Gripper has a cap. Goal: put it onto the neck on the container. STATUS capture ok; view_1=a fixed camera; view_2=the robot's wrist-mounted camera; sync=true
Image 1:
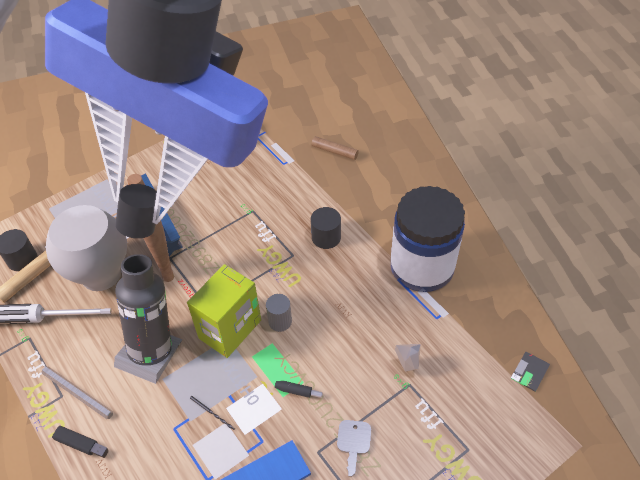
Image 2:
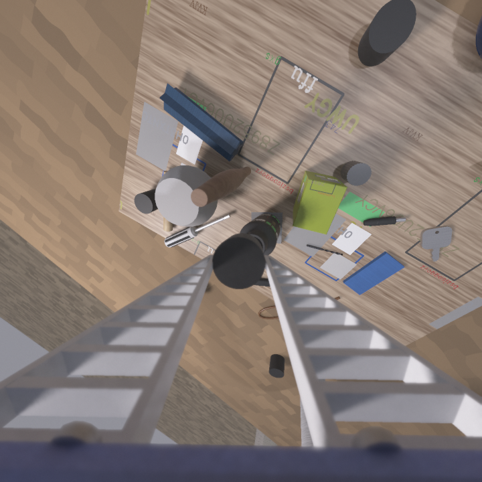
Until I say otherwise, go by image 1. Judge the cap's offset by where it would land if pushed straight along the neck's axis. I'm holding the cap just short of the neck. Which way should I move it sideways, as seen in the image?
Left.

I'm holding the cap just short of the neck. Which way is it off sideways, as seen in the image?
Right.

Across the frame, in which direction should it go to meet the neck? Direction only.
left

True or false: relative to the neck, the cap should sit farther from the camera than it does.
False

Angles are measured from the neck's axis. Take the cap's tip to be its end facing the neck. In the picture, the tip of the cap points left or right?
left

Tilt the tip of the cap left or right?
Right
